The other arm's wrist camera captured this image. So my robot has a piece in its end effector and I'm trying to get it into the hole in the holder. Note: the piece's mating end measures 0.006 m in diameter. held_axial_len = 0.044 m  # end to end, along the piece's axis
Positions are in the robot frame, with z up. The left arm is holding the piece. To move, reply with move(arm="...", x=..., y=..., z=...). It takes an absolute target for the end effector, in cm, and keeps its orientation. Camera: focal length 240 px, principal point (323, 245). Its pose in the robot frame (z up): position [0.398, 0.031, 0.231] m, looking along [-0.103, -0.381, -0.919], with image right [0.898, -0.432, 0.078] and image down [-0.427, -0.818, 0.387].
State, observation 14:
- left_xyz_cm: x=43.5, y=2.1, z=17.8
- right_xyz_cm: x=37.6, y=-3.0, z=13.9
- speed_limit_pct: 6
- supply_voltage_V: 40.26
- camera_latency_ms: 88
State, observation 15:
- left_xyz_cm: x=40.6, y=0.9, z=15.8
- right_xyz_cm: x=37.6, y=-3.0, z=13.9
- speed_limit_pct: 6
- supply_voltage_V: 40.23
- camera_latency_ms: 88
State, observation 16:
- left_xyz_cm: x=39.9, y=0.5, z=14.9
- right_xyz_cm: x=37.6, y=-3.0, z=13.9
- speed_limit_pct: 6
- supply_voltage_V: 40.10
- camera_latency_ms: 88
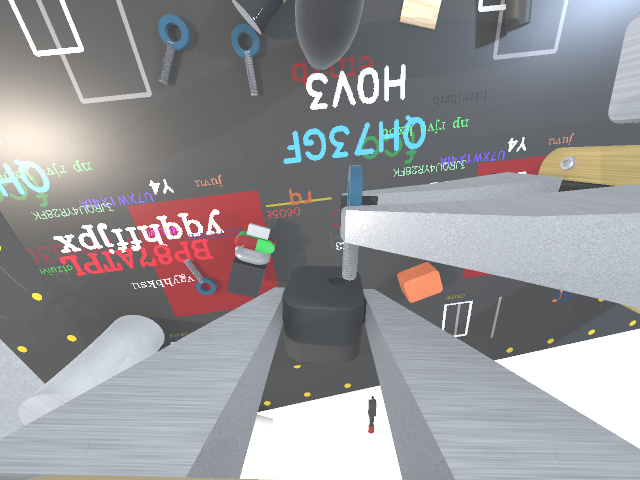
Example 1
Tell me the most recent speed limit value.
6%

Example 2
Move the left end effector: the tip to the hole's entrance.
move(arm="left", x=39.4, y=0.6, z=14.9)
